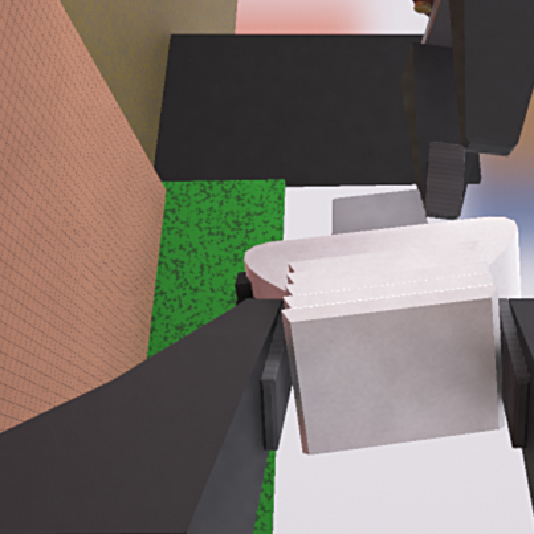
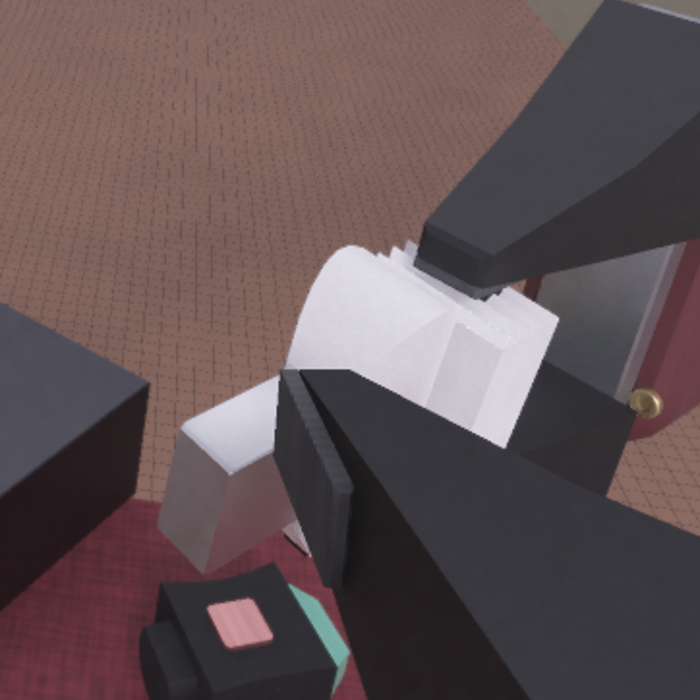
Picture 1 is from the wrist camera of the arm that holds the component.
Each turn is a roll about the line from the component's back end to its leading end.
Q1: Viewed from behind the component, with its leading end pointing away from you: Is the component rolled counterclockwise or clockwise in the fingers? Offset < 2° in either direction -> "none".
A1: Counterclockwise
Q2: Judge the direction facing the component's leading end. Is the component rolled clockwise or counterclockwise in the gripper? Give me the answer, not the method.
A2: Clockwise
